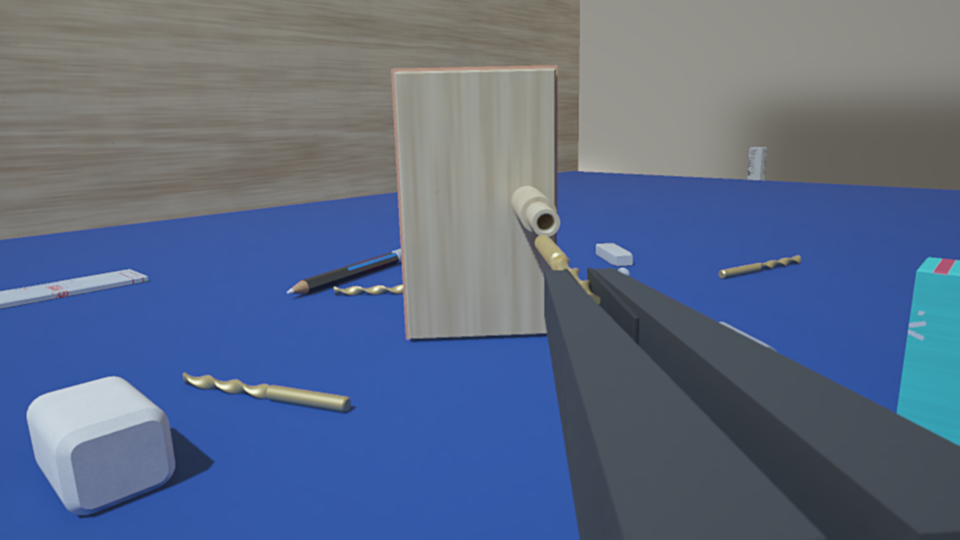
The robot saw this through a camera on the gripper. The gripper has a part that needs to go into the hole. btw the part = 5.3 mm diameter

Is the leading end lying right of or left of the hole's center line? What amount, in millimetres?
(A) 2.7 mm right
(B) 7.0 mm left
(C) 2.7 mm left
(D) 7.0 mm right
C
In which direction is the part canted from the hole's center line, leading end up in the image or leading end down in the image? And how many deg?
down, 1°
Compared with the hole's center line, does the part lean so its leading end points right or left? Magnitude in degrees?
0°
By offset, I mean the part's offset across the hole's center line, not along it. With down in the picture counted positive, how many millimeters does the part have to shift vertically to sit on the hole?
-4.5 mm
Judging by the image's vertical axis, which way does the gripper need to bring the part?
Up
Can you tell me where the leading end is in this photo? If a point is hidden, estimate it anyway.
x=542, y=242
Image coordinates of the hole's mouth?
x=546, y=223
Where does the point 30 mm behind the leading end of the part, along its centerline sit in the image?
x=557, y=260
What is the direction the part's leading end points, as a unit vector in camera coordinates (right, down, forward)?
[-0.05, -0.21, 0.98]
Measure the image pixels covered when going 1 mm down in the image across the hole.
2.9
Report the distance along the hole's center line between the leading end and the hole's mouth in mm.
Unclear from nearly end-on: roughly 0 to 23 mm. A side view would help.
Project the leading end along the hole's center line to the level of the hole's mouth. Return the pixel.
x=538, y=236
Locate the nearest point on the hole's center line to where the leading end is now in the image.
x=551, y=228
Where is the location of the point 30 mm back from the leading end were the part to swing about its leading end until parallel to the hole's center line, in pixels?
x=557, y=262
